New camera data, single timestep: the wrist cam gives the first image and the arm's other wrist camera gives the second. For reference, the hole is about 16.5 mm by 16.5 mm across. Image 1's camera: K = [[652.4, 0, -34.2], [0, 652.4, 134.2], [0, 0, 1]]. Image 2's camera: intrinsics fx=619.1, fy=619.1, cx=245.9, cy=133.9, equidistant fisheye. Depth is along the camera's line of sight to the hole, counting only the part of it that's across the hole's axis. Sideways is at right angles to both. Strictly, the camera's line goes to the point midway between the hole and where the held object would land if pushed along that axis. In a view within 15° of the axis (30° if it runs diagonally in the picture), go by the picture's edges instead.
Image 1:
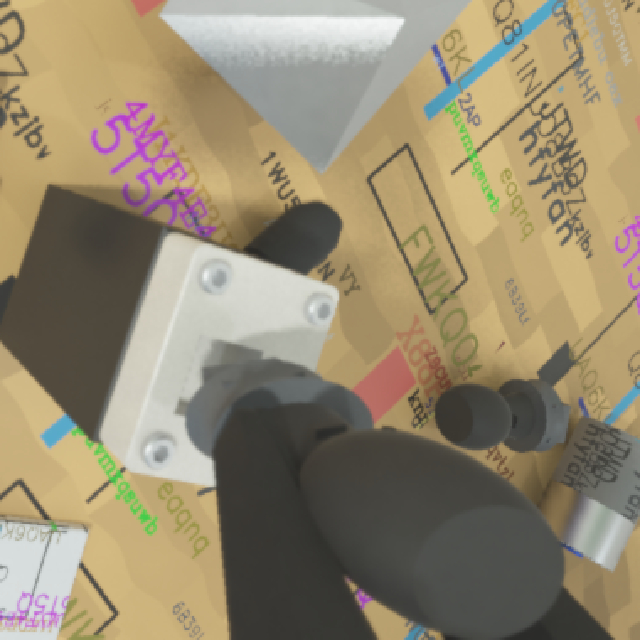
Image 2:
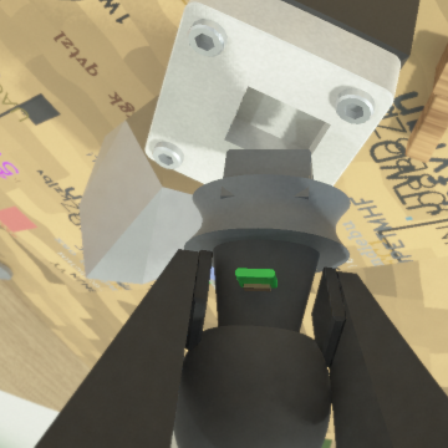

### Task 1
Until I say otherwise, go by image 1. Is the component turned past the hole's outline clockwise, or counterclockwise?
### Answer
counterclockwise

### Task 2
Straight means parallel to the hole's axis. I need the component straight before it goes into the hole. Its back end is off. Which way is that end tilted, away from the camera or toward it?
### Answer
Toward the camera.

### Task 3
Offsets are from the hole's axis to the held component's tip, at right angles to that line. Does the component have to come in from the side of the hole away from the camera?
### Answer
No

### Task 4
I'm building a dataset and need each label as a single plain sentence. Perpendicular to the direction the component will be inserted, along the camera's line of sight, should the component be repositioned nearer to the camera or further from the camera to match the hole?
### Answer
It should be repositioned further from the camera.

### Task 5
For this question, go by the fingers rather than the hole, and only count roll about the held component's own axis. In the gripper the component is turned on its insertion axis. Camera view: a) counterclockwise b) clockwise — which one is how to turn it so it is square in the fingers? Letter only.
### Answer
b

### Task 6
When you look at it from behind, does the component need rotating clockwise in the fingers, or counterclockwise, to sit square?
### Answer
clockwise
